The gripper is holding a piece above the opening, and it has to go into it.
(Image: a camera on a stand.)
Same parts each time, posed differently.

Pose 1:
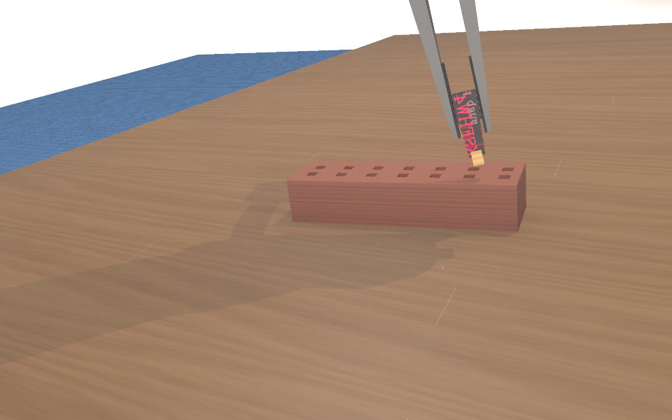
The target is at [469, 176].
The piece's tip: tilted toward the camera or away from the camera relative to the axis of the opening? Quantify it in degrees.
toward, 2 degrees

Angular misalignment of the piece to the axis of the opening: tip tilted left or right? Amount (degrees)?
right, 10 degrees

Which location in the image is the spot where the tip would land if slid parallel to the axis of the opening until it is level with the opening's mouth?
[479, 178]

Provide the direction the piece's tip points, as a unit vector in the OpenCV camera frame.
[0.27, 0.92, 0.29]

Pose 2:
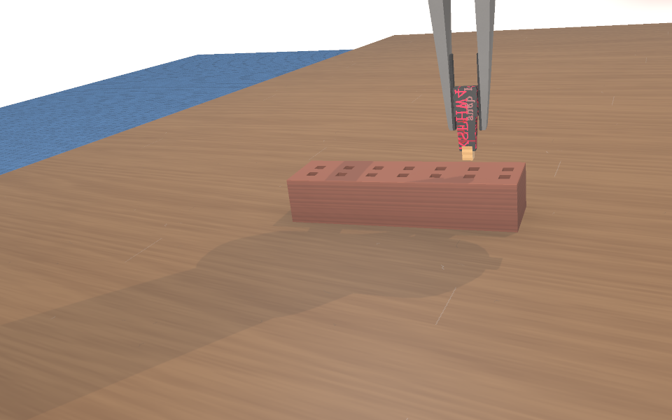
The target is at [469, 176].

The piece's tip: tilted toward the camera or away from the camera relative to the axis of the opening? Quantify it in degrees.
0 degrees

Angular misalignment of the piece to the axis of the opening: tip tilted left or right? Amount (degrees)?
0 degrees

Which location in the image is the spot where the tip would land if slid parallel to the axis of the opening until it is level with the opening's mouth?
[469, 176]

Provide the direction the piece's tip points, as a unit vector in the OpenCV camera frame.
[0.11, 0.93, 0.36]

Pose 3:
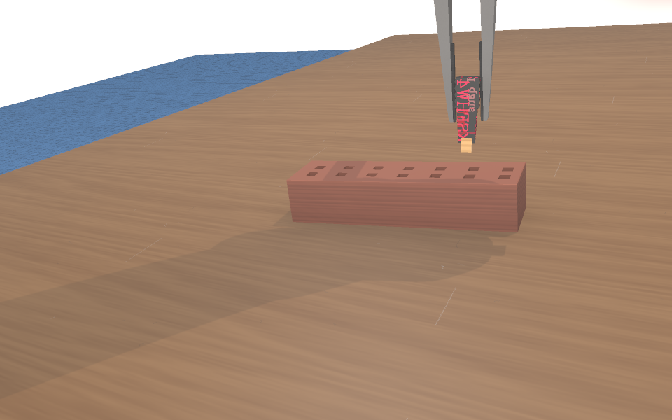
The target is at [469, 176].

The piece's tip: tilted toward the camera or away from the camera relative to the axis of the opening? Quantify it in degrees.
away, 1 degree

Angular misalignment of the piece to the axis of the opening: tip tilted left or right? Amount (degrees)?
left, 3 degrees

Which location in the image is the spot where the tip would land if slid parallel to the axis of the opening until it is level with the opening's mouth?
[467, 178]

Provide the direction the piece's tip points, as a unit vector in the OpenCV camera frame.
[0.06, 0.92, 0.38]

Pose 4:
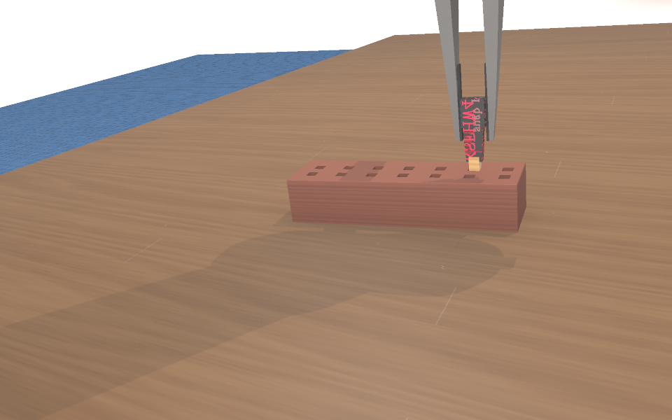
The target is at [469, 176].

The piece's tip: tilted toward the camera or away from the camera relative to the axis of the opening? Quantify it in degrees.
away, 3 degrees

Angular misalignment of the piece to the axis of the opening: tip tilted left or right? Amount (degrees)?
0 degrees

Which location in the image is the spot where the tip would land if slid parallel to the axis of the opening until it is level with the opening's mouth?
[475, 177]

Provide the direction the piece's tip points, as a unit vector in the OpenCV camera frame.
[0.12, 0.91, 0.41]

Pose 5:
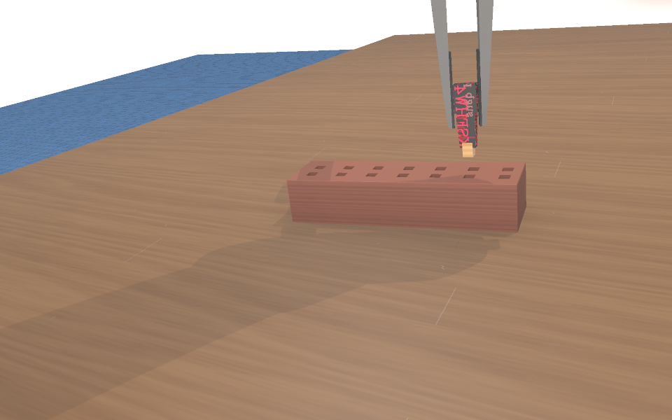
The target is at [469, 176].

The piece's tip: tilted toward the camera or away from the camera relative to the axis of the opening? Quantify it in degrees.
toward, 3 degrees

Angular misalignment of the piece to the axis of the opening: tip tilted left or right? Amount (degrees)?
right, 1 degree

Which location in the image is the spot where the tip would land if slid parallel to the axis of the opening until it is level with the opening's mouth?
[470, 175]

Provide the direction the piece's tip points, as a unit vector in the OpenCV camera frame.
[0.12, 0.94, 0.31]
